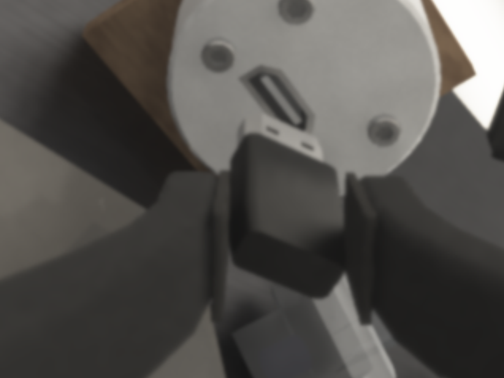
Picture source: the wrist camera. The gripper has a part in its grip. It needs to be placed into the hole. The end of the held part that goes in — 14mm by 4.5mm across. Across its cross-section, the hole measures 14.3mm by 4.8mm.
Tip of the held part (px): (282, 135)
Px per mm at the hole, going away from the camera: 5.0
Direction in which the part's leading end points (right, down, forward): [0.01, -0.55, 0.84]
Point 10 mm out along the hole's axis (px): (282, 132)
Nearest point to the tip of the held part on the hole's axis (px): (283, 152)
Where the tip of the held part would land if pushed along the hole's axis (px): (281, 86)
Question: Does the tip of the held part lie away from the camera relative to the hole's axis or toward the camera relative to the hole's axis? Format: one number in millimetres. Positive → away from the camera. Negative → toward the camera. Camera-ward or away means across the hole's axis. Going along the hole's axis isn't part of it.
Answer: -3.1
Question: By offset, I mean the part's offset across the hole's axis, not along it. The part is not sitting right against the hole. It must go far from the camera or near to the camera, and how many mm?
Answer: Far from the camera, by 3.1 mm.
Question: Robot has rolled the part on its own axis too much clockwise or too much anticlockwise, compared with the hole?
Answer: anticlockwise
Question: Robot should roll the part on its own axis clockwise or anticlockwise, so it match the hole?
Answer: clockwise
